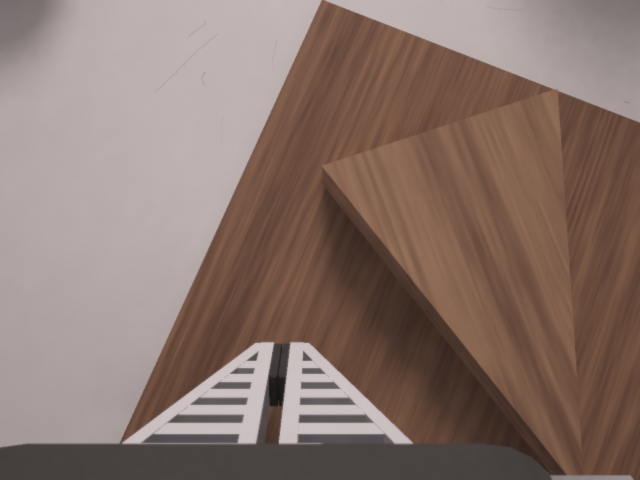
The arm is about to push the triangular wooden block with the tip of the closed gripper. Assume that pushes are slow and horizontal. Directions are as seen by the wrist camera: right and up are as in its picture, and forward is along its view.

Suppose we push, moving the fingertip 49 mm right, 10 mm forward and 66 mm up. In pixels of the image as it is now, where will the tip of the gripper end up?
(459, 114)

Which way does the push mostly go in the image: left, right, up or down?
up

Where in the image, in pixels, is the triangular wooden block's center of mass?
(476, 247)

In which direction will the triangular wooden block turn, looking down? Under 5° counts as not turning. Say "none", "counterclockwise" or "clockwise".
clockwise
